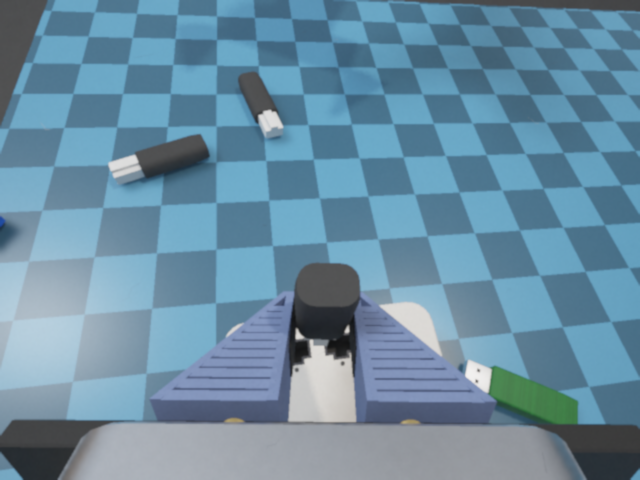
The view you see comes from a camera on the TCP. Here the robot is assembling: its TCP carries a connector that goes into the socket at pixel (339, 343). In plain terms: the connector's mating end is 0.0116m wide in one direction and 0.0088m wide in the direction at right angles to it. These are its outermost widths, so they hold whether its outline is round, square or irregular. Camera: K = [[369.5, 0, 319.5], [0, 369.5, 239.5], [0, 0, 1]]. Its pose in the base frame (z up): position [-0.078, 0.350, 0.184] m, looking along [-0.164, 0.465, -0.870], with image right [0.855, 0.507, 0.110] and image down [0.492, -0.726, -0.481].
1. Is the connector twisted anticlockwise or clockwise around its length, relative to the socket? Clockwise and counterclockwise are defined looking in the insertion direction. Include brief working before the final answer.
Across its leading end, its midline runs from (304, 330) to (335, 331)
Matched to the socket, that would run from (304, 332) to (335, 329)
So it's rolled about 8° clockwise
So: clockwise

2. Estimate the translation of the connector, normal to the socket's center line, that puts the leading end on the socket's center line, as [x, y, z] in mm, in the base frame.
[6.8, 5.7, 0.9]

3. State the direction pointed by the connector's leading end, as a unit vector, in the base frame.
[0.03, 0.09, -1.00]

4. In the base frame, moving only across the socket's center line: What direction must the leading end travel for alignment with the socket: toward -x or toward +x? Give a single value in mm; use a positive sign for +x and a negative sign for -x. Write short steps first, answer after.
Move to the right ≈ 8.8 mm, along [0.86, 0.51, 0.10]
Move toward the bottom of the picture ≈ -1.4 mm, along [0.51, -0.86, -0.01]
x: 8.8 × 0.86 + -1.4 × 0.51 = 6.9 mm
So: 6.9

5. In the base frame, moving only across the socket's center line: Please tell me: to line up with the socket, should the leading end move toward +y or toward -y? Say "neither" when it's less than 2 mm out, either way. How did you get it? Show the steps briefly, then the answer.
Move to the right ≈ 8.8 mm, along [0.86, 0.51, 0.10]
Move toward the bottom of the picture ≈ -1.4 mm, along [0.51, -0.86, -0.01]
y: 8.8 × 0.51 + -1.4 × -0.86 = 5.7 mm
So: +y

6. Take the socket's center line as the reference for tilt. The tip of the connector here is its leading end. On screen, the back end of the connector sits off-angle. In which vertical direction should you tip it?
Up

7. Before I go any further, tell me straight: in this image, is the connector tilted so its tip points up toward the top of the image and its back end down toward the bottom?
Yes

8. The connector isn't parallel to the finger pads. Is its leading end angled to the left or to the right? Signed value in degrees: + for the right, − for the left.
-3

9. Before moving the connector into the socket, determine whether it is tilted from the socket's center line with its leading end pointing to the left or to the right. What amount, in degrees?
left, 2 deg

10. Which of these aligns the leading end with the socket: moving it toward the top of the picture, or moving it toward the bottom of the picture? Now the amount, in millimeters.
up, 1.4 mm

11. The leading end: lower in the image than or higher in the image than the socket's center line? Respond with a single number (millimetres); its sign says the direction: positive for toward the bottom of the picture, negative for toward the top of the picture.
1.4
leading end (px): (319, 331)
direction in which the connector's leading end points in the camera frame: [-0.04, 0.43, 0.90]
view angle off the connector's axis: 12 deg

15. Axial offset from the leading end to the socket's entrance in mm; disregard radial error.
Can't tell exactly from nearly end-on: roughly 13 to 31 mm. A look from the side would settle it.
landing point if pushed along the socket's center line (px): (319, 346)
